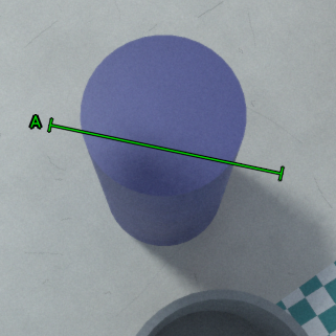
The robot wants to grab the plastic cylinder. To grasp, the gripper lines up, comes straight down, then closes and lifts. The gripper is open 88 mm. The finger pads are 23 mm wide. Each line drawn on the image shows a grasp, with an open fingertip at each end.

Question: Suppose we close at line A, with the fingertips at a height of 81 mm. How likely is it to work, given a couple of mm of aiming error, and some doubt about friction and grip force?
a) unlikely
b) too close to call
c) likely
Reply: c
